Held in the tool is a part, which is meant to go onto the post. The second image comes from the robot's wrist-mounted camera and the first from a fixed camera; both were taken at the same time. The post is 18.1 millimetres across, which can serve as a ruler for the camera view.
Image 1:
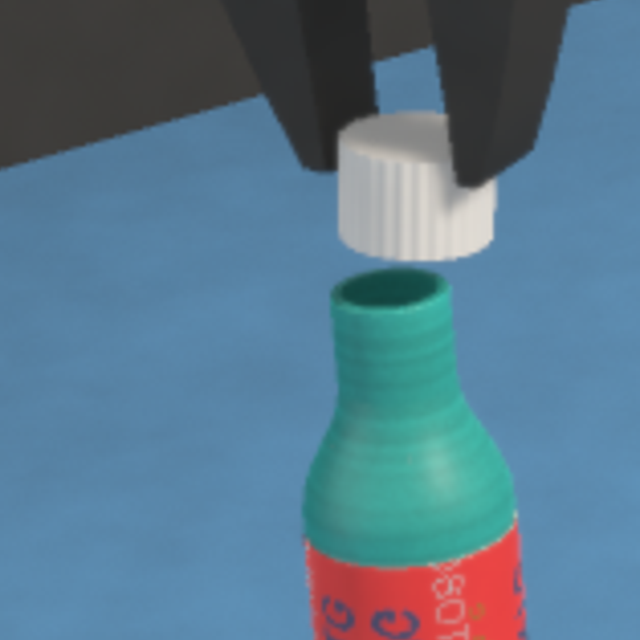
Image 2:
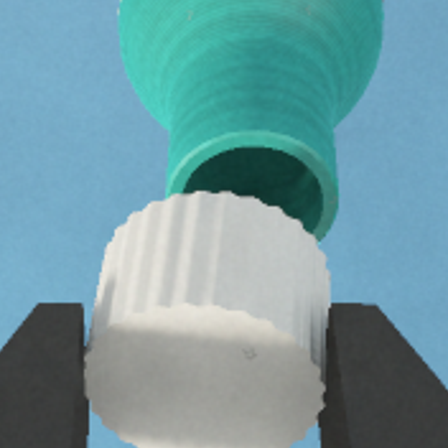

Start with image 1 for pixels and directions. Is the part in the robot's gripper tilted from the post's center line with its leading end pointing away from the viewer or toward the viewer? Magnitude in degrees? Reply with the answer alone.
0 deg
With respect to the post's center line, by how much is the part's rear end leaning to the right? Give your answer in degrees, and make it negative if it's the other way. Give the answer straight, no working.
5
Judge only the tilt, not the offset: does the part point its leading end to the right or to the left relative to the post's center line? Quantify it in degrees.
Left, 5 deg
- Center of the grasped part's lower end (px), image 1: [416, 233]
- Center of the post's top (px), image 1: [389, 289]
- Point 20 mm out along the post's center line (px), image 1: [378, 163]
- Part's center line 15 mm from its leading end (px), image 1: [417, 138]
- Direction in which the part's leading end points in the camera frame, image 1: [-0.01, 0.97, 0.25]
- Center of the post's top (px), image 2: [252, 204]
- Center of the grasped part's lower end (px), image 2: [215, 278]
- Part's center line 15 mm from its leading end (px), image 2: [202, 388]
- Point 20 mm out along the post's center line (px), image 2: [253, 336]
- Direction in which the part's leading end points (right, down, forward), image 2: [0.11, -0.74, 0.66]
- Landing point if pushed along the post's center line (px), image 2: [216, 227]
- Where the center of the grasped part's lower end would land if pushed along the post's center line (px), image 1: [420, 285]
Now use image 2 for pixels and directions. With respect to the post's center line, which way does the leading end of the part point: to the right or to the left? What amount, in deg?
Right, 4 deg
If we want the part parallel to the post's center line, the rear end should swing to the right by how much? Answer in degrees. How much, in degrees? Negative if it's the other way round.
4
